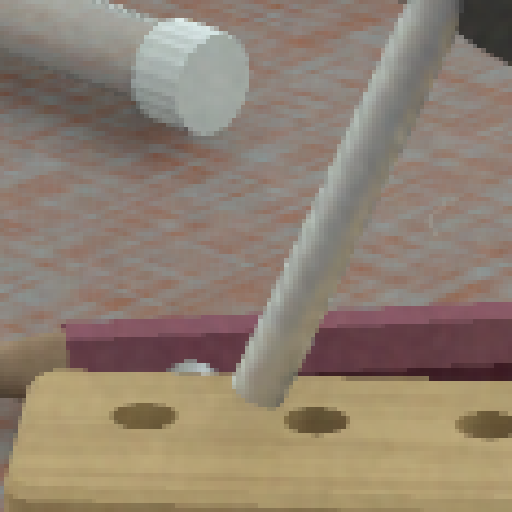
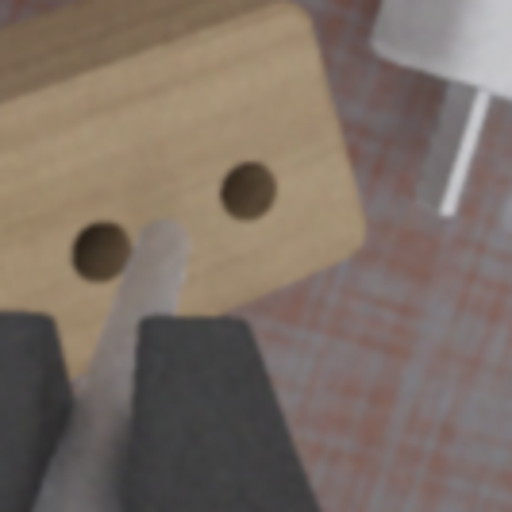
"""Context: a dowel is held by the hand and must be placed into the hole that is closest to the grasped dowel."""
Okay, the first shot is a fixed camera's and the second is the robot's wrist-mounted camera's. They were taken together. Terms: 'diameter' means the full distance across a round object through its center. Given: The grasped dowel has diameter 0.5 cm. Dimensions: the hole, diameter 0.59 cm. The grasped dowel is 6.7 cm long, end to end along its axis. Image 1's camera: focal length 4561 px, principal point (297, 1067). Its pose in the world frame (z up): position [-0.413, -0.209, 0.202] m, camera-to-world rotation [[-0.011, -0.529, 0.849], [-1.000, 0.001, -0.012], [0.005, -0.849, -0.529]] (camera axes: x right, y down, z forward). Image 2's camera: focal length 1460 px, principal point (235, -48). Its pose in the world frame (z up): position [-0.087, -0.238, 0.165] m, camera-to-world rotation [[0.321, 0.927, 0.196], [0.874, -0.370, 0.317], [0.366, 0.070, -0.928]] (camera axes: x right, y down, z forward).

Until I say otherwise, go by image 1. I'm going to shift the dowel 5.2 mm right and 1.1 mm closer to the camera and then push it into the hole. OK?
Not yet. Tilt the dowel's tail end 22° left and 9° farther from the camera, pivoting on its tip. Then make that move, and push it straight in.

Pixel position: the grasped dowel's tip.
(257, 390)

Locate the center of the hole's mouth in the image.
(316, 420)

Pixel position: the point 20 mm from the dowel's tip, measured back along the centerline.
(343, 206)

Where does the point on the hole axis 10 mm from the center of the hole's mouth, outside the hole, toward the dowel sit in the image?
(317, 315)

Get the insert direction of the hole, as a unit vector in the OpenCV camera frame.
[-0.01, 0.85, 0.53]

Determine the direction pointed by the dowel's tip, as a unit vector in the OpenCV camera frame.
[-0.38, 0.70, 0.60]

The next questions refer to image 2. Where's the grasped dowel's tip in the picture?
(163, 245)

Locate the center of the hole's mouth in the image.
(101, 252)

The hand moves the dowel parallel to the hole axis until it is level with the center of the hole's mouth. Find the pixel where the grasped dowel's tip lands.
(155, 238)

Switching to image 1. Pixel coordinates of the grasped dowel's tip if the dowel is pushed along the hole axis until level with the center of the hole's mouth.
(257, 415)
